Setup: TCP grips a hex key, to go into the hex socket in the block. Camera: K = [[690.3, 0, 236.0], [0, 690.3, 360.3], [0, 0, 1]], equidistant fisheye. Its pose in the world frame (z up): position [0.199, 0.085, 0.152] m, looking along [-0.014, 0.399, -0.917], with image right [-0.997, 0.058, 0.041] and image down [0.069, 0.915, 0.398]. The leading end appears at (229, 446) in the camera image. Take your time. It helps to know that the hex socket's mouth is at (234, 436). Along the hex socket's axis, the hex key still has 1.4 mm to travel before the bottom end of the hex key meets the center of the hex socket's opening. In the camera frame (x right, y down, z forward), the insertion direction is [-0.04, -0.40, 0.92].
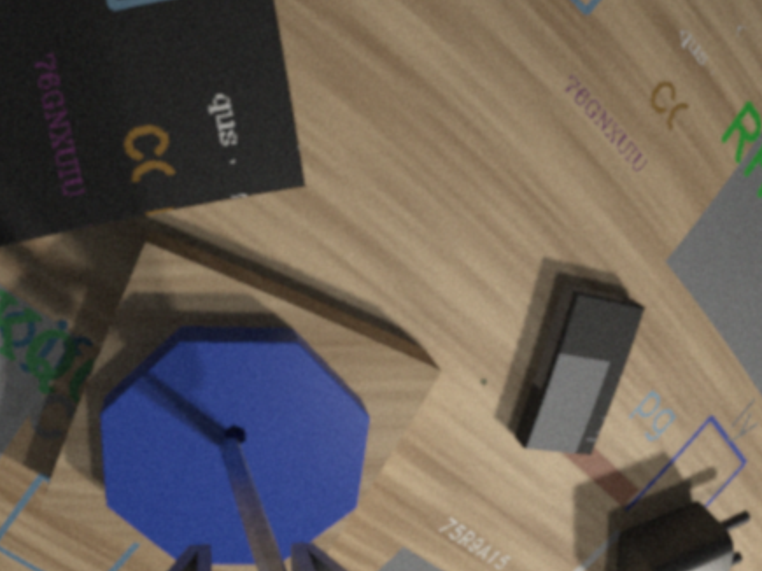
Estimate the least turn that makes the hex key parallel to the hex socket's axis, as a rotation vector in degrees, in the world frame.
[1, 8, 0]
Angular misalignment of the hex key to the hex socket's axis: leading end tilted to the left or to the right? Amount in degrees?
left, 8°
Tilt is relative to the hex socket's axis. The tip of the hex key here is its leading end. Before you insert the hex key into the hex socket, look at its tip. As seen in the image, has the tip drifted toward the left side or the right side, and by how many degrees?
The left side, 8 degrees
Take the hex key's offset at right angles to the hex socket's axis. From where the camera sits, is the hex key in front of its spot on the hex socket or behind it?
behind
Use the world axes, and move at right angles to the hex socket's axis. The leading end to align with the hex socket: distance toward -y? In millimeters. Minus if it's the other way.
1.7
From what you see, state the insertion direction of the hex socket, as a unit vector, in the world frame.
[0.00, 0.00, -1.00]
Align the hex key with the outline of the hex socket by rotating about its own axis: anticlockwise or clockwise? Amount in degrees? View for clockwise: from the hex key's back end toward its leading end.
clockwise, 24°
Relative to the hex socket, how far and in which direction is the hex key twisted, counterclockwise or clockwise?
It's twisted 24° counterclockwise.
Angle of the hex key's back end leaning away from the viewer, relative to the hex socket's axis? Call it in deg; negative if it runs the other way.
1
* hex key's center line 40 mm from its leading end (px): (270, 564)
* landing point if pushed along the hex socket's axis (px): (229, 443)
